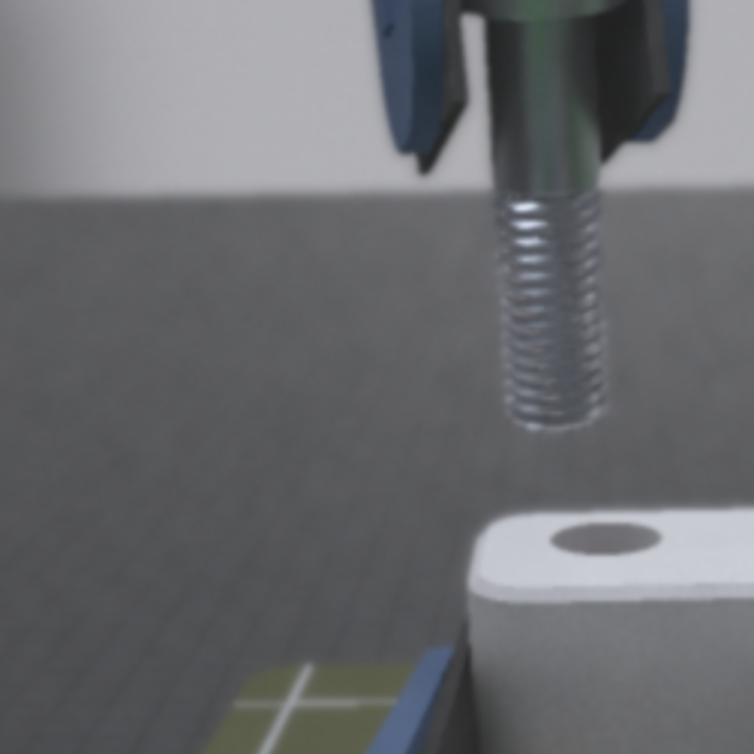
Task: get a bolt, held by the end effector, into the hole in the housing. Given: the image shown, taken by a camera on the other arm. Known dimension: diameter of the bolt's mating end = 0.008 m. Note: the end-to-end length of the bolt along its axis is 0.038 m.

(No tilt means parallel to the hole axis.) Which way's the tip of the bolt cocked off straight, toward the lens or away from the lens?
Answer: Away

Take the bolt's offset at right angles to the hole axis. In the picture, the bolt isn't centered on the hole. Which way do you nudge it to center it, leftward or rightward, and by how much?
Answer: Rightward, 3.5 mm

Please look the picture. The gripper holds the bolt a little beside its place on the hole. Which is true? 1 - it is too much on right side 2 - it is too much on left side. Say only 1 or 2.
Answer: 2

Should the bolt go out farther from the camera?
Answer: Yes

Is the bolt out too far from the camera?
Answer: No

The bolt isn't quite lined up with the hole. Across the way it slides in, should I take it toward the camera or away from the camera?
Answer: away
